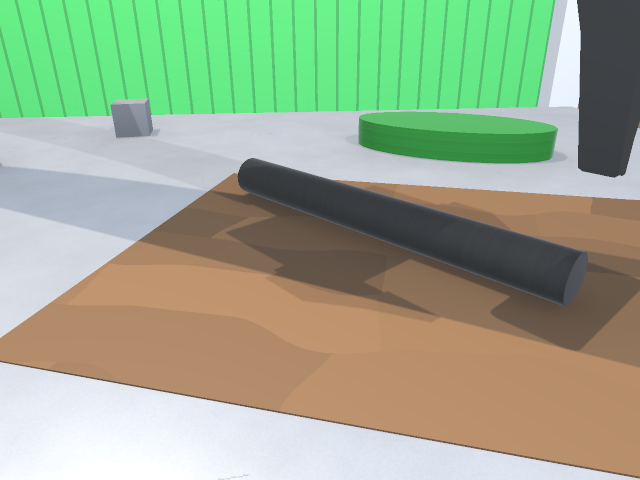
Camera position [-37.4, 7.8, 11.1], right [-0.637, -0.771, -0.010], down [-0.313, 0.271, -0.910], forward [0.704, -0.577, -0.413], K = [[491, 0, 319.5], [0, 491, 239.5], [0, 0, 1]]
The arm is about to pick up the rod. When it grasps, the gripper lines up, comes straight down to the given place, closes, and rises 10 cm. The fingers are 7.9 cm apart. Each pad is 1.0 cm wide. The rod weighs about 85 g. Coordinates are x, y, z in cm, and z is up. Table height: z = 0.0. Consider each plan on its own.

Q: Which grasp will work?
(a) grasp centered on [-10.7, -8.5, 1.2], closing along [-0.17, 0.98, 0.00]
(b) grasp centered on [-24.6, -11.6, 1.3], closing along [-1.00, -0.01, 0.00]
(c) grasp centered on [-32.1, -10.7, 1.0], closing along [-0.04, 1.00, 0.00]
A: (a)

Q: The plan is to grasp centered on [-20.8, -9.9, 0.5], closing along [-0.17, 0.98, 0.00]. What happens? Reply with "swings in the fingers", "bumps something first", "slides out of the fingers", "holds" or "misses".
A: holds

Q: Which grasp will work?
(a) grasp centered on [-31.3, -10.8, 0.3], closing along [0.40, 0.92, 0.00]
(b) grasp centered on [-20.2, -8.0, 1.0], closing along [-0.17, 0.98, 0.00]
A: (b)

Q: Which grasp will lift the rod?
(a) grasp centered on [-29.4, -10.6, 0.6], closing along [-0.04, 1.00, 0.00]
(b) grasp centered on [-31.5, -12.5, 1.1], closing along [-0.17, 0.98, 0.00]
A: (a)
